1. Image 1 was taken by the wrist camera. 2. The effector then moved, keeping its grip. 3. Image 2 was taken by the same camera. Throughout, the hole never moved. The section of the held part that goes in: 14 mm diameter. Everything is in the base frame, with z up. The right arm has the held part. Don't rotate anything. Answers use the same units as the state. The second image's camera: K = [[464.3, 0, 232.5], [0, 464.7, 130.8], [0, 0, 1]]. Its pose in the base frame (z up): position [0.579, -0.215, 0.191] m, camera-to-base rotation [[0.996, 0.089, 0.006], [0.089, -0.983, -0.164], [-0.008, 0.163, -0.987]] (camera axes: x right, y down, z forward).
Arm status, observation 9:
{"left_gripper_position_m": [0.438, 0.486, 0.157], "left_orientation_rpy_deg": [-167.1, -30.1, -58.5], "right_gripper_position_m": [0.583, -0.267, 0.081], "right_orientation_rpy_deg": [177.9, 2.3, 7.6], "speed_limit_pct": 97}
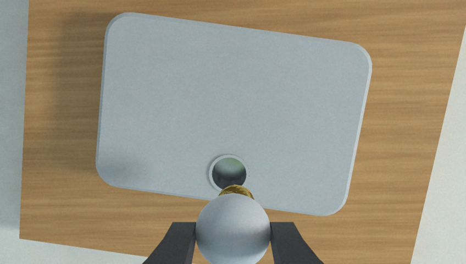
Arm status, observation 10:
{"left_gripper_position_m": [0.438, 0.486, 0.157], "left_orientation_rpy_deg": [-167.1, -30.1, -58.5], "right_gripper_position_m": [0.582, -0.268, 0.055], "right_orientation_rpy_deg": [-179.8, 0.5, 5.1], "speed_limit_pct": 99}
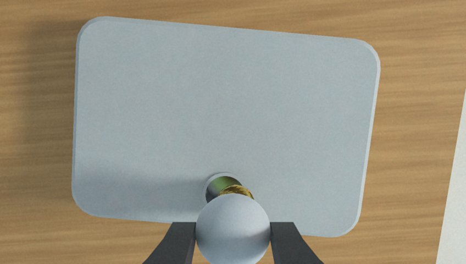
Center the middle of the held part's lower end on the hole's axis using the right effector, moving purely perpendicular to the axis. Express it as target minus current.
[-0.004, 0.000, 0.000]
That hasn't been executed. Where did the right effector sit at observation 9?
[0.583, -0.267, 0.081]
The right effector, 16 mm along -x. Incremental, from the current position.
[-0.016, 0.000, 0.000]
